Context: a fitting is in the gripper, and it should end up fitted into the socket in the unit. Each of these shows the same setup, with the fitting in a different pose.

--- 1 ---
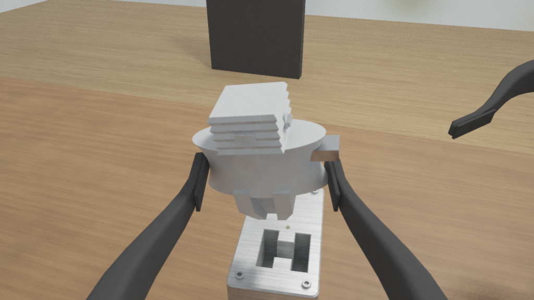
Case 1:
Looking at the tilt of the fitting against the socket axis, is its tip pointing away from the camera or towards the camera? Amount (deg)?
away, 5°

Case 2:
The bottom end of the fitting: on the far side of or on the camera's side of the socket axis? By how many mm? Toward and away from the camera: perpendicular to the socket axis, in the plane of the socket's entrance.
far side, 0.5 mm

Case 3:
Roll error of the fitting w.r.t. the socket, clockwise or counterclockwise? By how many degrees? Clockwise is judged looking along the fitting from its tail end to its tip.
clockwise, 2°

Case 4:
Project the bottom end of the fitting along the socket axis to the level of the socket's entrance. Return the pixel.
(273, 248)

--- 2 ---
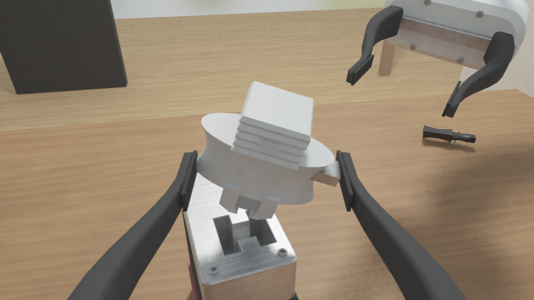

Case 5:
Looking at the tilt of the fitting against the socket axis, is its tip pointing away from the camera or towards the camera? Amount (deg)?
away, 12°

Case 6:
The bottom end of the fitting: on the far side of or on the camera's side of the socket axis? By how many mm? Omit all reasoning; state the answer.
far side, 4.1 mm

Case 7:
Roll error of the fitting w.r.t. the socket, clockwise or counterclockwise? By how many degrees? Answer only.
clockwise, 26°

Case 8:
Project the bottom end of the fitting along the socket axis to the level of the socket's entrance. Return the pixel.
(245, 223)

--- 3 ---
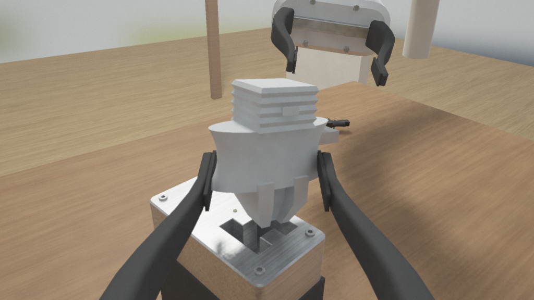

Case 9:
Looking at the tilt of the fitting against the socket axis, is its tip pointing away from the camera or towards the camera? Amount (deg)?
towards, 11°

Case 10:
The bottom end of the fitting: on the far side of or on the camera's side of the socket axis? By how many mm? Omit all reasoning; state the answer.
far side, 0.1 mm

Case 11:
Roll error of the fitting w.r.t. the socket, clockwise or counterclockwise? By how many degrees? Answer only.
clockwise, 16°

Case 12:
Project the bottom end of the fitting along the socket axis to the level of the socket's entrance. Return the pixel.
(267, 226)

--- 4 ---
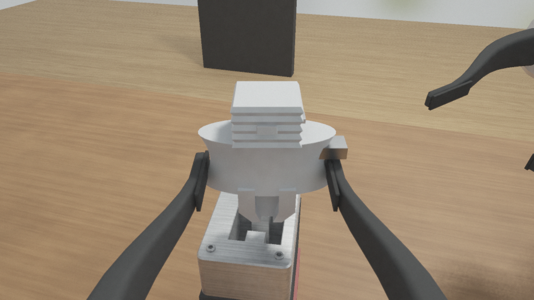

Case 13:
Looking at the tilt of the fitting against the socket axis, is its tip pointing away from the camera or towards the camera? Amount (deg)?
0°

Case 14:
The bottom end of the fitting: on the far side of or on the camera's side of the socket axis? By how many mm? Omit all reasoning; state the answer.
camera's side, 5.0 mm

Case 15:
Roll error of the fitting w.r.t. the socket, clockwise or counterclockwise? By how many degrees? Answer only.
counterclockwise, 8°

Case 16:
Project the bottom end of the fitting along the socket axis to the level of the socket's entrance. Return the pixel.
(267, 231)

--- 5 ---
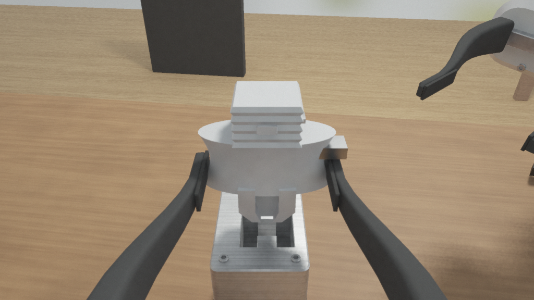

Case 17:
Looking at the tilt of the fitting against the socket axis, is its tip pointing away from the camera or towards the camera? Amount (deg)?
0°

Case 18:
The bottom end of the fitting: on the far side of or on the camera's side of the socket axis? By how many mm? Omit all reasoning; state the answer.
0.0 mm

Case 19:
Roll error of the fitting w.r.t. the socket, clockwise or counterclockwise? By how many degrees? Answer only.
0°

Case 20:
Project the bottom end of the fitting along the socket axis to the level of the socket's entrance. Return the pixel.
(267, 227)

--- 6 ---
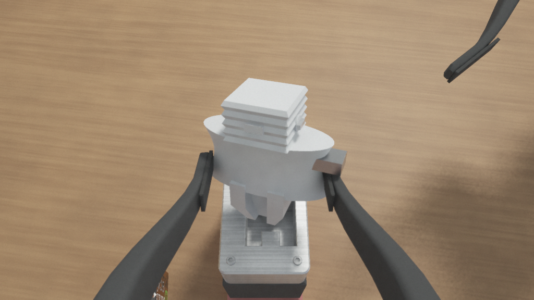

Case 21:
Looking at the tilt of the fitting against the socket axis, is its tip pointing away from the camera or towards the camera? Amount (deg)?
towards, 28°

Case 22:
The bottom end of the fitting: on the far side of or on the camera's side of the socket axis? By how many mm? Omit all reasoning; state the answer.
camera's side, 0.4 mm

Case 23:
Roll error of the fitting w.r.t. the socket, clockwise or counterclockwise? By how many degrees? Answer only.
clockwise, 21°

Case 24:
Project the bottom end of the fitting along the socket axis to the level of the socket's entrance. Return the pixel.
(266, 221)

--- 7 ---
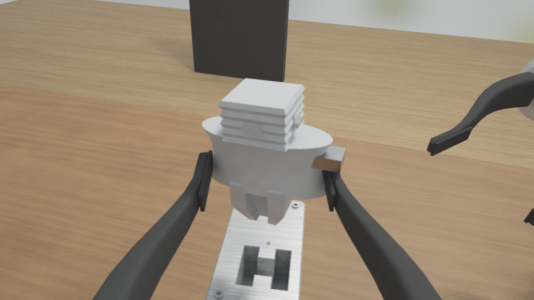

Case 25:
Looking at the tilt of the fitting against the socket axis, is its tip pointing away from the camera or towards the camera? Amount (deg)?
0°

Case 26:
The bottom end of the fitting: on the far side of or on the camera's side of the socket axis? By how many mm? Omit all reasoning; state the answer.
far side, 3.4 mm

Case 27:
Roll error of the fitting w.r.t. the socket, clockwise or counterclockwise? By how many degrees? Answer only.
clockwise, 13°

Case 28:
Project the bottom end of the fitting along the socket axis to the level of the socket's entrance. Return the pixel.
(265, 260)

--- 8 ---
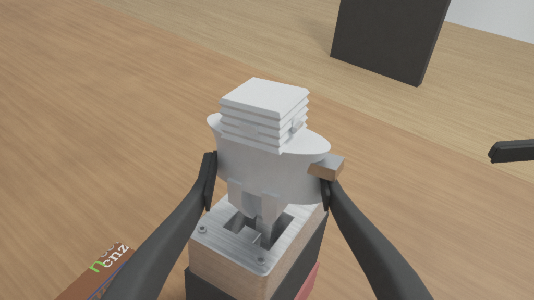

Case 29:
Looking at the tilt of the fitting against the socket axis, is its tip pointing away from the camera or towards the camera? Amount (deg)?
towards, 2°

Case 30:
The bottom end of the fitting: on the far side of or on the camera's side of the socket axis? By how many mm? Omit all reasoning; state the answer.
camera's side, 0.9 mm

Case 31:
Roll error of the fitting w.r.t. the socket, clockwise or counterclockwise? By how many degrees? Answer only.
counterclockwise, 1°

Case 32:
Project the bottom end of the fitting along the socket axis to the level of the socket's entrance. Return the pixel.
(264, 223)
